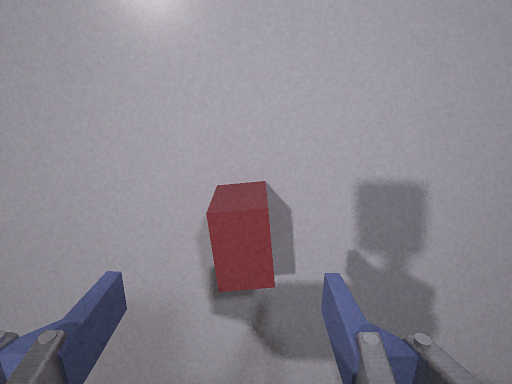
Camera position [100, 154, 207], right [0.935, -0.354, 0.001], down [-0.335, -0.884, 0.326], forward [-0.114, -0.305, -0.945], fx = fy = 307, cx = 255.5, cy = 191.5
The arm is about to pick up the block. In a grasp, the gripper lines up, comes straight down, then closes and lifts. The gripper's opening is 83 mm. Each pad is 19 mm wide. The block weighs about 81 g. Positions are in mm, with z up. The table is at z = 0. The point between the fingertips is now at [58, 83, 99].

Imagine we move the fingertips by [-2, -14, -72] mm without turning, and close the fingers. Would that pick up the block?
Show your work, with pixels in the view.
Open fingertips: [176, 240] and [303, 241]
Their height above the table: 27 mm
Way in: clear.
The fingers overlap it by 24 mm from their tips.
Width at the pads: 35 mm
Once gripped, the pads press on it head-on.
Weight: about 81 g
Center of mass: [243, 232], 5 mm horizontally from the middle of where it's gripped
The pads can hold that.
Answer: Yes.
